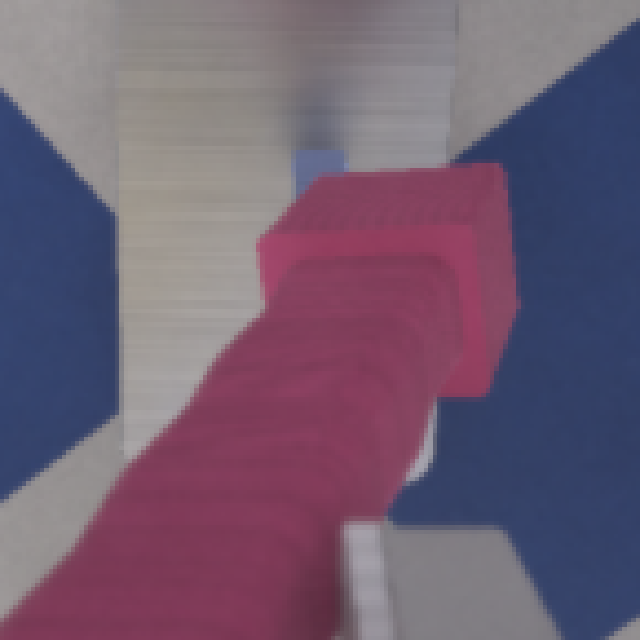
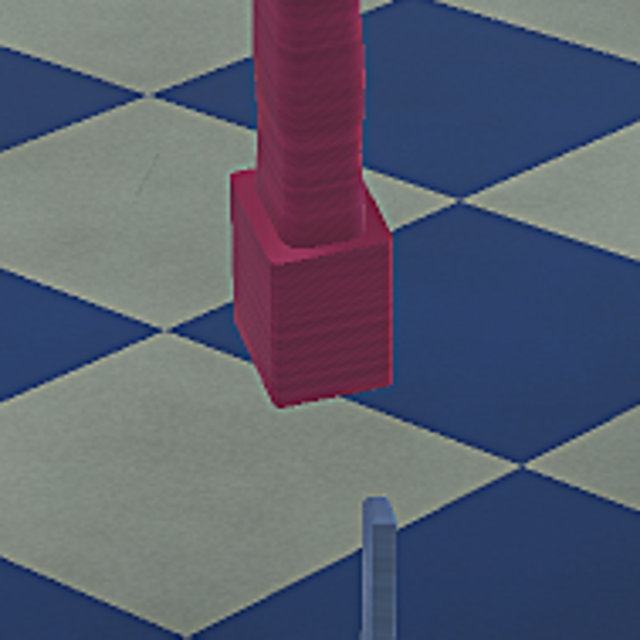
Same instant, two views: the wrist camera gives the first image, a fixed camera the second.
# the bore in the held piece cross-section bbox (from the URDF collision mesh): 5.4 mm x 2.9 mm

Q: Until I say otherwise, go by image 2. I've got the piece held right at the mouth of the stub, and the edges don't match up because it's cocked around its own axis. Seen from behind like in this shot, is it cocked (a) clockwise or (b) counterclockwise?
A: b
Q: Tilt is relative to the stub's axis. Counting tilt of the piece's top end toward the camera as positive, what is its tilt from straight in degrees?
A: 15°
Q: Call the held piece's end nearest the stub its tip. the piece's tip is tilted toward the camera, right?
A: no
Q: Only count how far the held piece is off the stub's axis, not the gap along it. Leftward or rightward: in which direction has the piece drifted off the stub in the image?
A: Leftward
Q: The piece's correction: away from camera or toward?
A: Toward the camera.
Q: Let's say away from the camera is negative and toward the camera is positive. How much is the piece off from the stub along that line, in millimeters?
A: -4.6 mm
